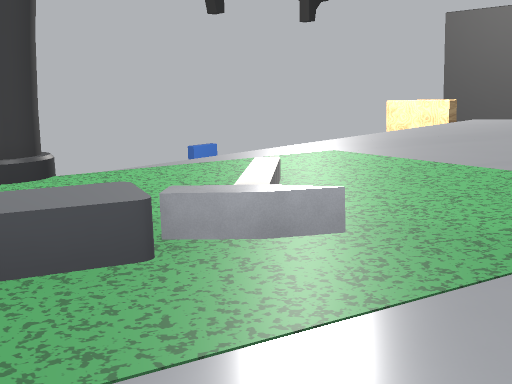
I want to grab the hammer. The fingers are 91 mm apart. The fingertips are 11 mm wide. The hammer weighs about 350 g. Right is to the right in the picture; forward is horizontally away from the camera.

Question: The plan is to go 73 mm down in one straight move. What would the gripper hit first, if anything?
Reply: Nothing
